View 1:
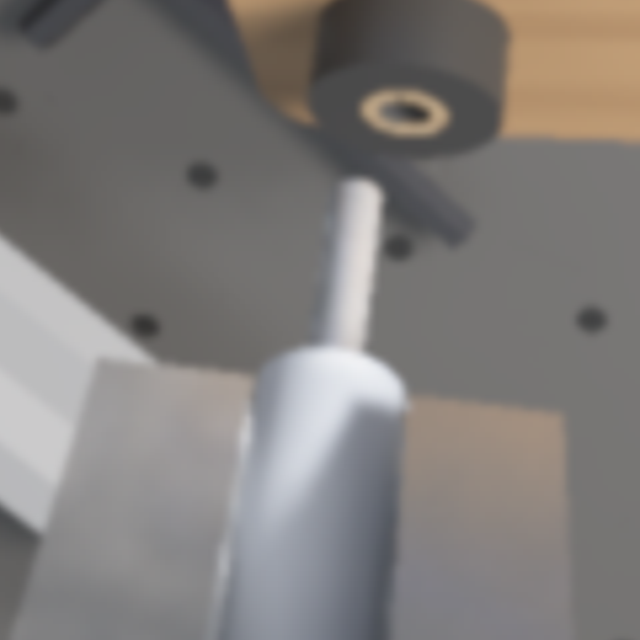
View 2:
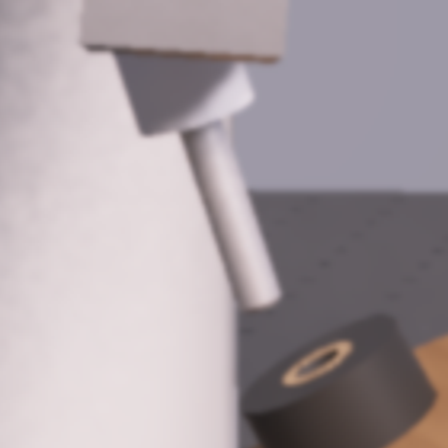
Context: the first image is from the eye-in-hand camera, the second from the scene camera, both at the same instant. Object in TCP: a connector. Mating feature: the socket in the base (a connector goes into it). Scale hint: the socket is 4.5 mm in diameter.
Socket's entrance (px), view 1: (405, 112)
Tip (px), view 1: (355, 189)
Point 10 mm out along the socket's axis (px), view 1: (392, 228)
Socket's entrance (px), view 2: (317, 363)
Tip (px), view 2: (260, 306)
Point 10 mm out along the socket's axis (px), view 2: (261, 265)
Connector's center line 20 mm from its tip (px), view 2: (188, 93)
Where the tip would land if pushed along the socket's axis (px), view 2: (294, 365)
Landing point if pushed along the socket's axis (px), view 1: (364, 120)

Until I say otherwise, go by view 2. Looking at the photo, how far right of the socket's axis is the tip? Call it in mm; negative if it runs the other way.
-1.9

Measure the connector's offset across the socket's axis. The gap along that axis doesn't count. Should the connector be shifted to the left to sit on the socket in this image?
No

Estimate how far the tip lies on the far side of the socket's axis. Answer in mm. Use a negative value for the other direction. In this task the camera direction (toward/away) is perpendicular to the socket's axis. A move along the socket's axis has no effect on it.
+3.3

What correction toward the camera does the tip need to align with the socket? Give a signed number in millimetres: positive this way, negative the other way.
+3.3

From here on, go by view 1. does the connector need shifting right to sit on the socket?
yes
